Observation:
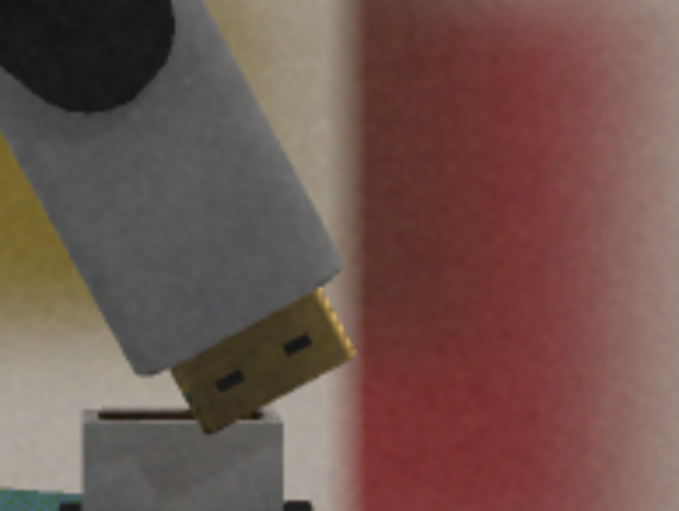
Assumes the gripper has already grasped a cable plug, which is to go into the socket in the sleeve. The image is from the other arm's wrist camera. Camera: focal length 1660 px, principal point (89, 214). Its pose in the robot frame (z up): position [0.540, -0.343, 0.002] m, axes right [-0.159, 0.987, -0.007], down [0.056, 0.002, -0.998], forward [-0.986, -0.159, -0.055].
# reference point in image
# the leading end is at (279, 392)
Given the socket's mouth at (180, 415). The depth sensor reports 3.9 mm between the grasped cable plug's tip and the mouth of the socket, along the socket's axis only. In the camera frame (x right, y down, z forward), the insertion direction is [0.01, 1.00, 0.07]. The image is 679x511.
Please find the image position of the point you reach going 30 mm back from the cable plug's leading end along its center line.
(127, 113)

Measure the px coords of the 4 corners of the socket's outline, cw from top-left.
(97, 411), (261, 410), (266, 420), (97, 421)

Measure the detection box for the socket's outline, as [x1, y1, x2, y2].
[97, 410, 266, 421]

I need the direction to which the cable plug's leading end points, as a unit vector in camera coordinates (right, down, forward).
[0.48, 0.87, 0.08]

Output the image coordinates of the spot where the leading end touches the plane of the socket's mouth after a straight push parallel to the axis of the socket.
(279, 433)

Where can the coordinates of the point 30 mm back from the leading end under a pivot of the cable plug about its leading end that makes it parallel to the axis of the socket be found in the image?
(280, 73)

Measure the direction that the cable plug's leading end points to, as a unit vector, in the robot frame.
[-0.11, 0.46, -0.88]

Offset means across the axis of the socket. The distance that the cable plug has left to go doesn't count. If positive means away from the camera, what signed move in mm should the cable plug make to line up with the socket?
+8.4 mm

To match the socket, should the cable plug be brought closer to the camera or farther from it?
Farther

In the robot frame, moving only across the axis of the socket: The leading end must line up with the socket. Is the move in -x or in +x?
-x

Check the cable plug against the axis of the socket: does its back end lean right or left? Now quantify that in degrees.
Left, 28°

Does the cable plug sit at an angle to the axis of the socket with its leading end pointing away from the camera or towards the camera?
Away

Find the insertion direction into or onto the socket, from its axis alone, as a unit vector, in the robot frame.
[-0.01, 0.00, -1.00]

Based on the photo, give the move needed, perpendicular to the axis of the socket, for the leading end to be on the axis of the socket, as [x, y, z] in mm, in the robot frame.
[-7.6, -10.2, 0.1]

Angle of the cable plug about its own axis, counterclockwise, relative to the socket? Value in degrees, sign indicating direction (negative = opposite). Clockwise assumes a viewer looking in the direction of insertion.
0

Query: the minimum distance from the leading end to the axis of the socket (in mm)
12.7 mm
